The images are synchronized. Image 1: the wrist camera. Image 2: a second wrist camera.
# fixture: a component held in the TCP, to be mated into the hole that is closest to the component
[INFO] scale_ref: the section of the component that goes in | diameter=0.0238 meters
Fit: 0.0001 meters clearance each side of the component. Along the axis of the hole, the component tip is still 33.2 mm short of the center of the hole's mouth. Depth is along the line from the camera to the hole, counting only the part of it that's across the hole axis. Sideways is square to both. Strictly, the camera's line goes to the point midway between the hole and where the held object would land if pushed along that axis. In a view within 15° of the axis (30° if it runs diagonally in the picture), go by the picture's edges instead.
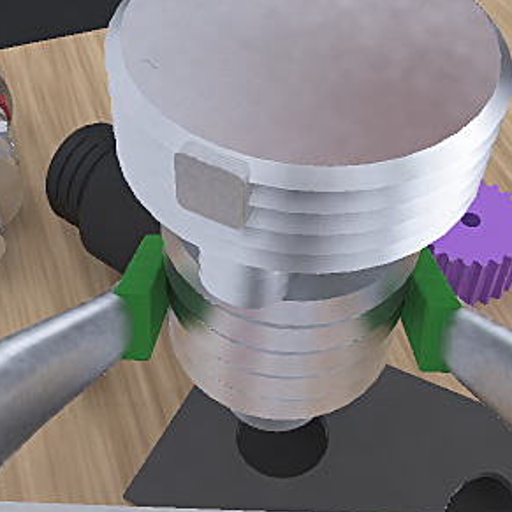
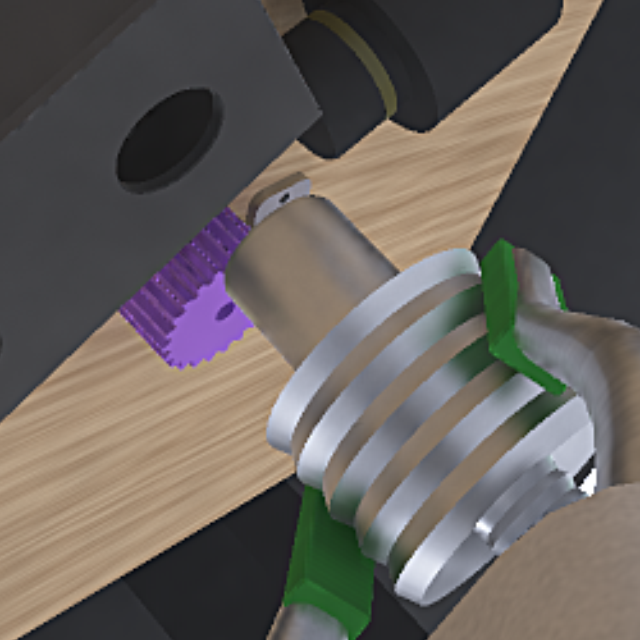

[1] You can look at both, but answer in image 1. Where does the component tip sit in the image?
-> [274, 387]
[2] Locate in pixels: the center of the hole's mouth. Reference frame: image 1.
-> [282, 434]
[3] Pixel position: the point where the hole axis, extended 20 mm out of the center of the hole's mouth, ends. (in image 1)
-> [283, 396]
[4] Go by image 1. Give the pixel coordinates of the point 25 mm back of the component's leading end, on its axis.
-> [281, 324]
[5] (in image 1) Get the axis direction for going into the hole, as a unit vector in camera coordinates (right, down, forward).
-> [0.00, 0.60, 0.80]
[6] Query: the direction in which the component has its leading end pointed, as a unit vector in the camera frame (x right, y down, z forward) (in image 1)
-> [-0.05, 0.60, 0.80]
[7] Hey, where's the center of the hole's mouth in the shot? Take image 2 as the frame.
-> [171, 141]
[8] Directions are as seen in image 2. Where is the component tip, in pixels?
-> [276, 244]
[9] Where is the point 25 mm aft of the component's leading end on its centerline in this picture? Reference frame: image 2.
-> [371, 345]
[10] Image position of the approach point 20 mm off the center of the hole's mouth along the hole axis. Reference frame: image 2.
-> [239, 207]
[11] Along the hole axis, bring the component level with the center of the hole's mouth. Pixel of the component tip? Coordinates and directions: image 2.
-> [159, 130]
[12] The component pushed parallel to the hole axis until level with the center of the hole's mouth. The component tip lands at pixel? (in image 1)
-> [274, 452]
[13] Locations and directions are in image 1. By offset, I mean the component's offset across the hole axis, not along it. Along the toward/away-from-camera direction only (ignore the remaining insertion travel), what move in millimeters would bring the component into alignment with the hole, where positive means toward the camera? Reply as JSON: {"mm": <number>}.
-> {"mm": -5.2}
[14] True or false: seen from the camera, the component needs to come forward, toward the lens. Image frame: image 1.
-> False
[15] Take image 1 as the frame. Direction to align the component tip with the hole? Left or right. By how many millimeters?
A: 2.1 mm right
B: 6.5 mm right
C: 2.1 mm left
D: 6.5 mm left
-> A
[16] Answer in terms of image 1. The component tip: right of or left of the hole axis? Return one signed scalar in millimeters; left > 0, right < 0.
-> 2.1
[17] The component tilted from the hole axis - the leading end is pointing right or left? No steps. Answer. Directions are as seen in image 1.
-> left
